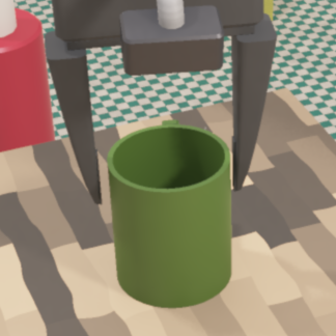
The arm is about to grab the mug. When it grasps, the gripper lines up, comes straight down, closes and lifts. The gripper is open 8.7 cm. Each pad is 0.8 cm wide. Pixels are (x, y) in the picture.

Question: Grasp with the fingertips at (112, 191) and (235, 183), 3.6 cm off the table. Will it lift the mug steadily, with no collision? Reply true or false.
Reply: true
